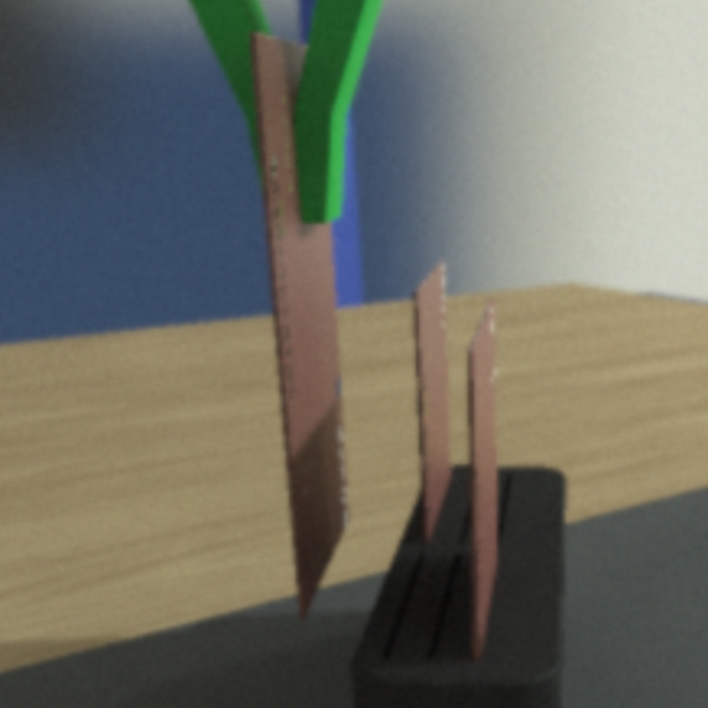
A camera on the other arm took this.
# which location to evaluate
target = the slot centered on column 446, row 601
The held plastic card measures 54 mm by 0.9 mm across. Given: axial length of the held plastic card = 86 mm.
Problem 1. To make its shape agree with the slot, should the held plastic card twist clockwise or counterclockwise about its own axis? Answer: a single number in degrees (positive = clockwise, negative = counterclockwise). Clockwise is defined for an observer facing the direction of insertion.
2
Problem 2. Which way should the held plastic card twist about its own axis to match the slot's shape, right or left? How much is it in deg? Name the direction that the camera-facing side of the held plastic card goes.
2° left
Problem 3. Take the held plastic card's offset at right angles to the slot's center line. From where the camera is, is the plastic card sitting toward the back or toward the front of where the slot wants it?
back
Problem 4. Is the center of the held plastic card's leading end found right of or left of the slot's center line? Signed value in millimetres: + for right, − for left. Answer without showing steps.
-22.4
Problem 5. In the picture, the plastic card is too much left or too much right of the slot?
Too much left
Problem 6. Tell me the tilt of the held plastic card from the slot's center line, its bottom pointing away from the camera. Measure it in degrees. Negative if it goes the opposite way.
0
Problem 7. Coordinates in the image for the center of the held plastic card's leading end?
(327, 565)
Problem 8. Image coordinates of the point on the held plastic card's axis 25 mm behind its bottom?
(317, 434)
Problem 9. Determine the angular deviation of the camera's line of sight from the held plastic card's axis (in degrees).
70
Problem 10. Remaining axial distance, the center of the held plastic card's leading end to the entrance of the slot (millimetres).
7.1 mm
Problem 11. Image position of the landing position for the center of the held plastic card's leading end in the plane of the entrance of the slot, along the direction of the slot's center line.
(329, 600)
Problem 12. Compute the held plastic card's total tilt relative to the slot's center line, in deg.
1
